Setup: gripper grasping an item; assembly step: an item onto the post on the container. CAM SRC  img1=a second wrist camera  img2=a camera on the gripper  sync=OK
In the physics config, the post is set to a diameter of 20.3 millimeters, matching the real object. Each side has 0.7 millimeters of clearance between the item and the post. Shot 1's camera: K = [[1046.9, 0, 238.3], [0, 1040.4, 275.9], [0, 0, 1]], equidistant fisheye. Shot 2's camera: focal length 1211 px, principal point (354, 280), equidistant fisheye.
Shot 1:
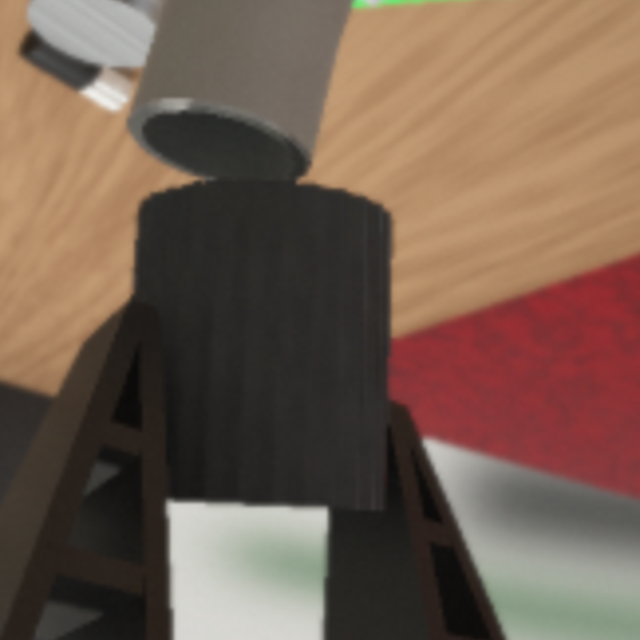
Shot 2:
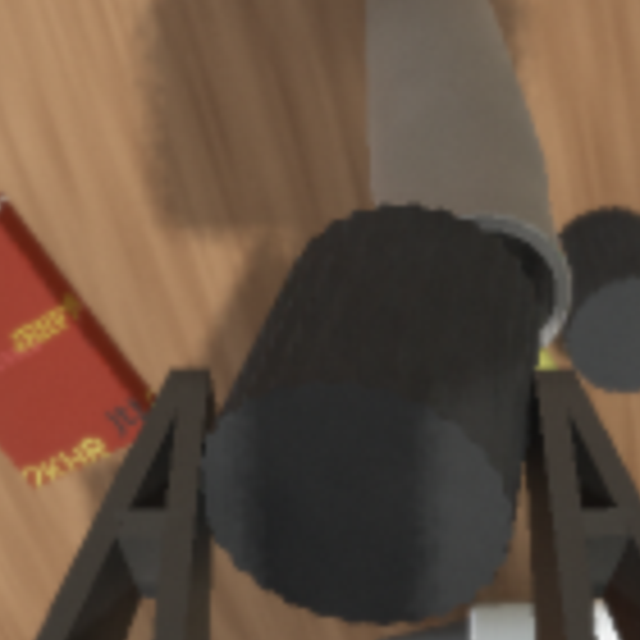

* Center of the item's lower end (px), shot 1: (264, 216)
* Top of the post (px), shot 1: (217, 148)
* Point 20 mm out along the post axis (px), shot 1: (170, 324)
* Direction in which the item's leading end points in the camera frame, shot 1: [0.05, -0.98, 0.21]
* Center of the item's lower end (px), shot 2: (411, 320)
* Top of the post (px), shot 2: (480, 298)
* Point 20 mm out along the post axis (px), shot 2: (499, 404)
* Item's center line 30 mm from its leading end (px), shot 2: (353, 506)
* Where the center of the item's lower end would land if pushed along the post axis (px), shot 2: (410, 297)
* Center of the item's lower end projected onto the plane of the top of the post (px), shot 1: (274, 177)
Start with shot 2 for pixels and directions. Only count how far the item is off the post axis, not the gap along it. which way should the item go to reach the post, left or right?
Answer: right
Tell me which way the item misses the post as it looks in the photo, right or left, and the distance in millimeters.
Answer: Left, 7.6 millimeters
